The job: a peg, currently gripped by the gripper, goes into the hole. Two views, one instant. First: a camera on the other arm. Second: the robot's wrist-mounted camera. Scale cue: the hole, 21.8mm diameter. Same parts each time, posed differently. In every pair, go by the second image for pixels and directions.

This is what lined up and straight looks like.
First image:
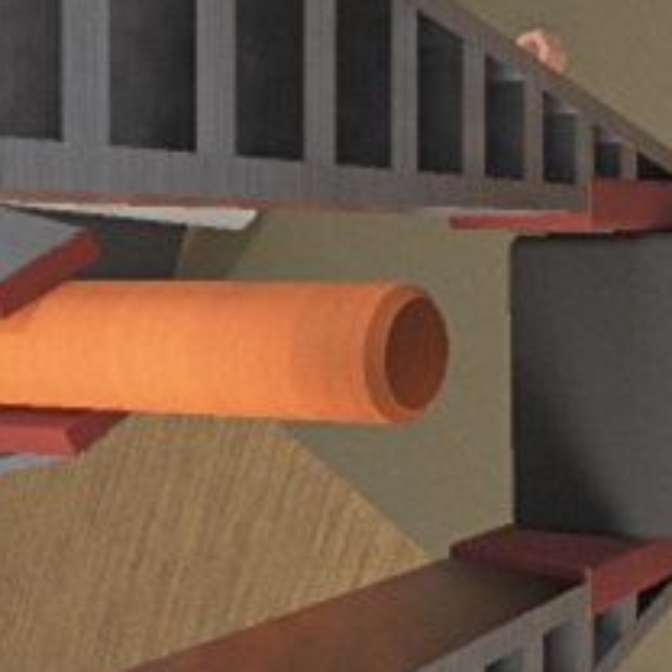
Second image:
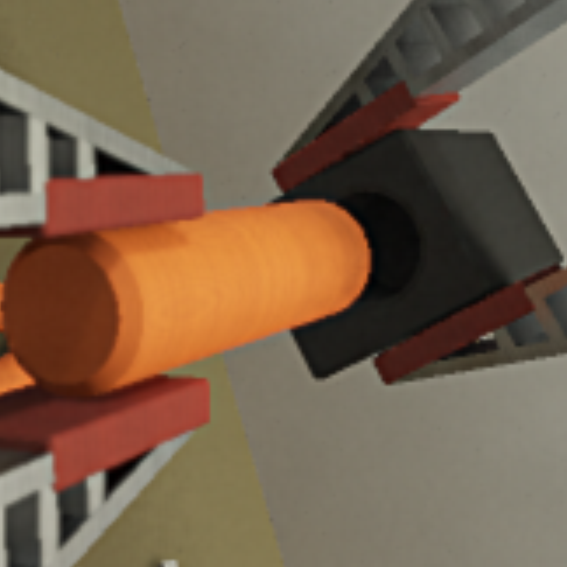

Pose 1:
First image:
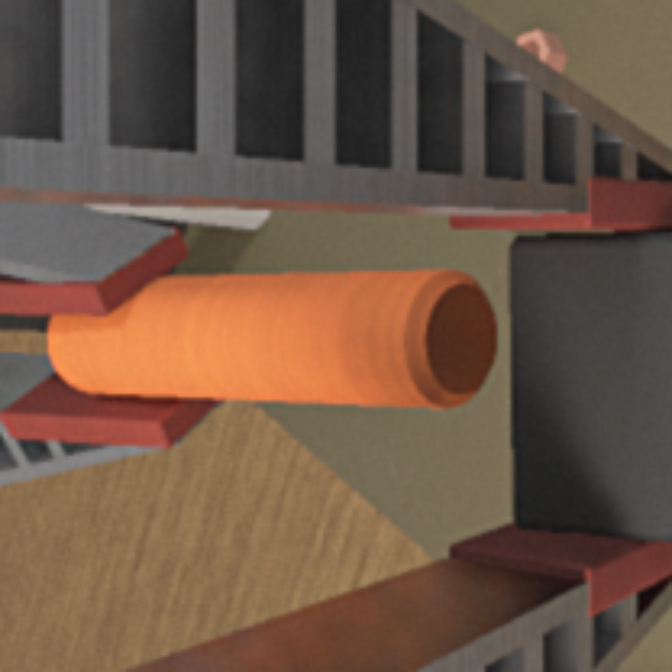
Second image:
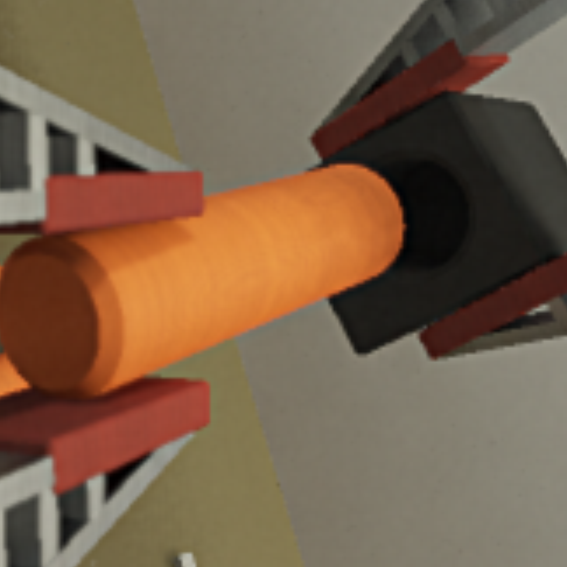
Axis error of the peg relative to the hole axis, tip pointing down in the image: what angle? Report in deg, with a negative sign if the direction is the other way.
-4
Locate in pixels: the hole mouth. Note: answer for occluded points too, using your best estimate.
x=409, y=215
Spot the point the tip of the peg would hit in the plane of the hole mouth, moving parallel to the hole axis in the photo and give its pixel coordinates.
x=388, y=215
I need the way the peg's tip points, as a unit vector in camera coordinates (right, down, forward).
[0.58, -0.10, 0.81]

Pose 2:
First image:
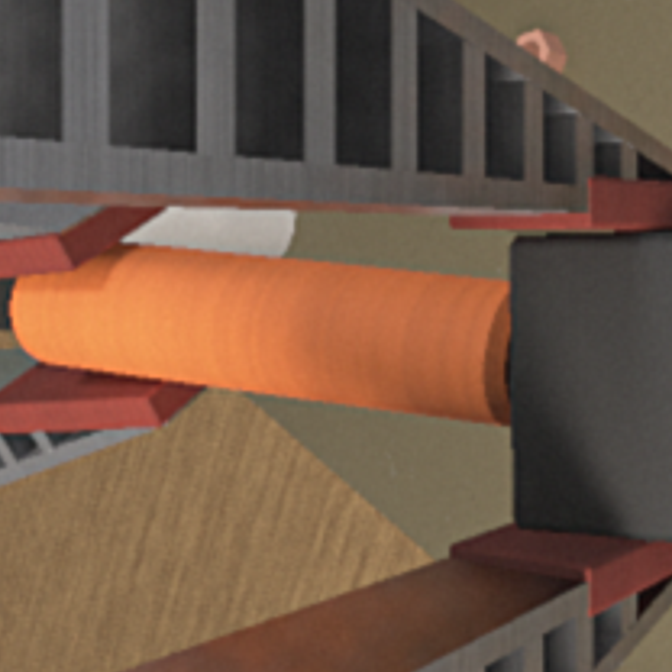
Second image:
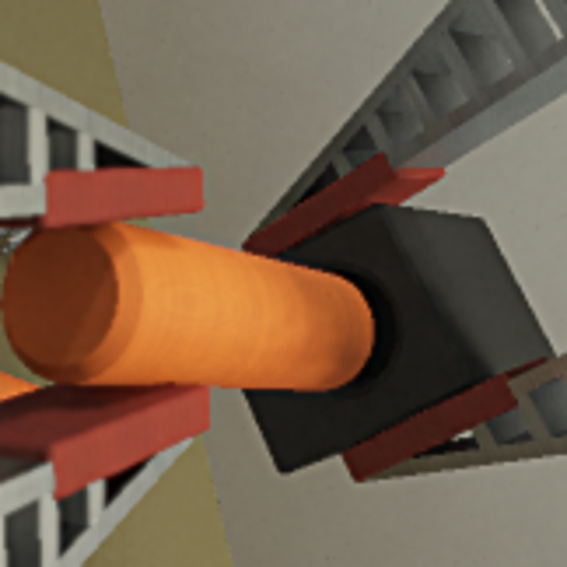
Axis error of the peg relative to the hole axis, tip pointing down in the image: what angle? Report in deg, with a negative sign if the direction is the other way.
5
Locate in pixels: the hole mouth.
x=336, y=330
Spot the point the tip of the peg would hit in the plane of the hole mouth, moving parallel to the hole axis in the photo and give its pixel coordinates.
x=334, y=330
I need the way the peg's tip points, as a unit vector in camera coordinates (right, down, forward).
[0.49, 0.18, 0.85]

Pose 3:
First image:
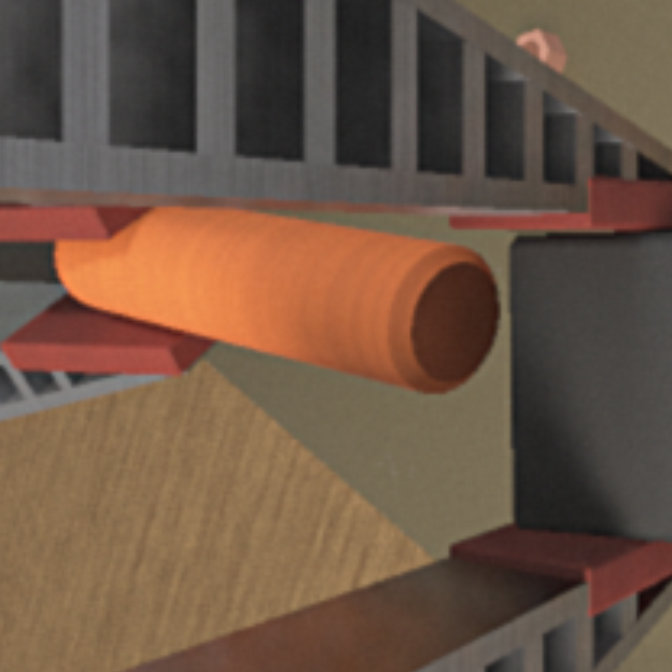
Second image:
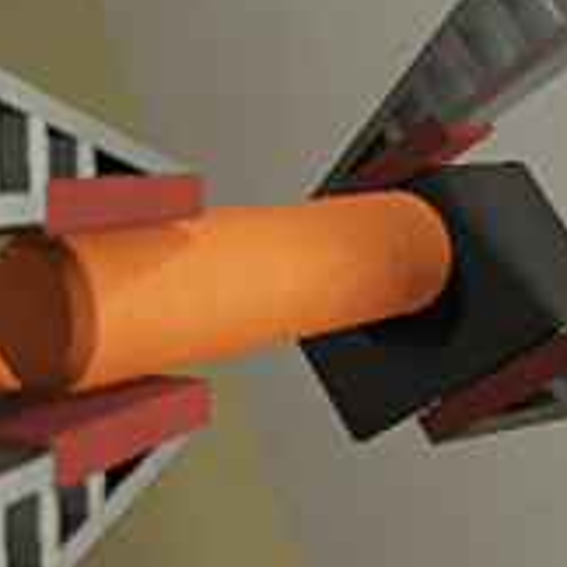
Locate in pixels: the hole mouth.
x=400, y=296
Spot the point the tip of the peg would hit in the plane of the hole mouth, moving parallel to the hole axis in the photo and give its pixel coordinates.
x=424, y=245
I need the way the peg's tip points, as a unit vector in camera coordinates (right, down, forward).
[0.69, -0.03, 0.72]
